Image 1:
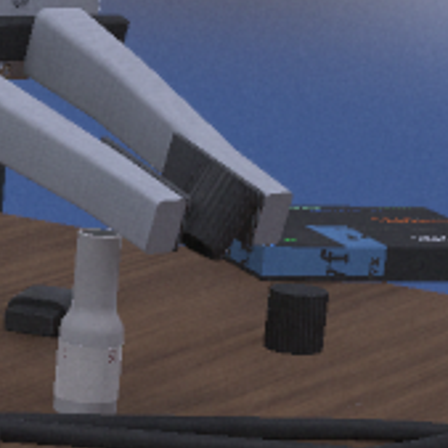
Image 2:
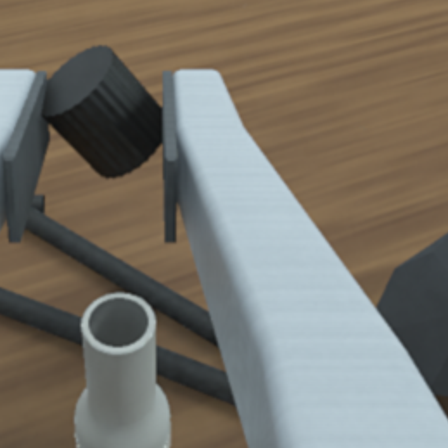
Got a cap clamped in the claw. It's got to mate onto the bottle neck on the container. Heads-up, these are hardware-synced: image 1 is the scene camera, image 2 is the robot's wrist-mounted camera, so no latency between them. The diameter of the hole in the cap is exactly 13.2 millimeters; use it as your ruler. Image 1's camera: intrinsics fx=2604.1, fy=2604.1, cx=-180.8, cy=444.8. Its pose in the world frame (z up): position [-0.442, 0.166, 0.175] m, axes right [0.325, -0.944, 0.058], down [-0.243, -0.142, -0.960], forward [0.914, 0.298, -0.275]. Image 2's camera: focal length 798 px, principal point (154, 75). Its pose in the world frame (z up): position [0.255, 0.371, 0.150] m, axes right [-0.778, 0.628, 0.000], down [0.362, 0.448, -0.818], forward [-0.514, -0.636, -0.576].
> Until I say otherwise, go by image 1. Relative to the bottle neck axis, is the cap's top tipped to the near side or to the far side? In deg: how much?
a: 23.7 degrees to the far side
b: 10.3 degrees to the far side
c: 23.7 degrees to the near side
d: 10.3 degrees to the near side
a

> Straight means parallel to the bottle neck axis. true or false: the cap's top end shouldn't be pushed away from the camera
true

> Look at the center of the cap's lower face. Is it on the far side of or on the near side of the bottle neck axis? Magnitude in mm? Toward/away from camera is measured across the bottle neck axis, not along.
29 mm to the near side

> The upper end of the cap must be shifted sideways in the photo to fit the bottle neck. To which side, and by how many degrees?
Left, 26.3°

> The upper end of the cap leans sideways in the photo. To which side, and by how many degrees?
Right, 26.3°

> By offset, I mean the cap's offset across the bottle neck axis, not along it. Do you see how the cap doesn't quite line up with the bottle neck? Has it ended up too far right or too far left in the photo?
It's ended up too far right.

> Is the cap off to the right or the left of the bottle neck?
It's off to the right.
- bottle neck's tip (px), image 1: (100, 232)
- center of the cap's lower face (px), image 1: (190, 242)
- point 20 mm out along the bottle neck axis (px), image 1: (107, 155)
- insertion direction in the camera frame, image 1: [-0.06, 0.96, 0.28]
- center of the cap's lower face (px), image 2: (131, 142)
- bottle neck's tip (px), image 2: (118, 321)
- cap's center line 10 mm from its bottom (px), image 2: (99, 107)
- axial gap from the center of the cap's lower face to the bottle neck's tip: 5 mm
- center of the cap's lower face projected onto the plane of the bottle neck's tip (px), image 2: (132, 163)
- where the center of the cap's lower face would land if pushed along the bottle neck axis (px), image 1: (188, 262)

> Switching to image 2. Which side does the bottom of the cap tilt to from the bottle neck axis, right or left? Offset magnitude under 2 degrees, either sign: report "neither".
right

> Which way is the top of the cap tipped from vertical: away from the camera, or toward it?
away
